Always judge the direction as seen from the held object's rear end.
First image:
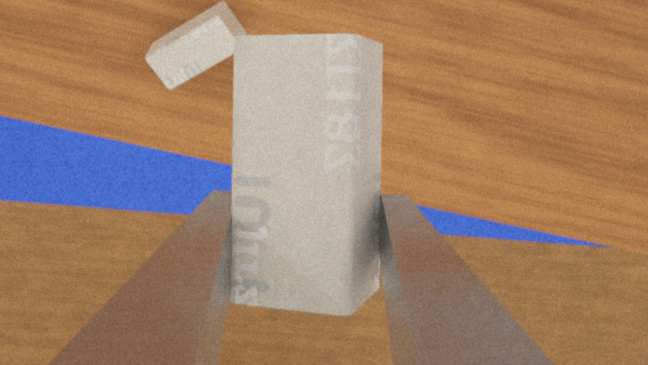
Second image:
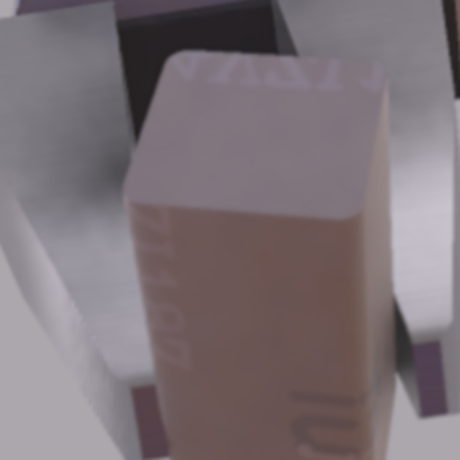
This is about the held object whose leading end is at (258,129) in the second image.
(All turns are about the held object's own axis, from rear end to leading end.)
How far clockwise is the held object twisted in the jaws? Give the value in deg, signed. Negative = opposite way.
-19

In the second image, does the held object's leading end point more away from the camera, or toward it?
Toward
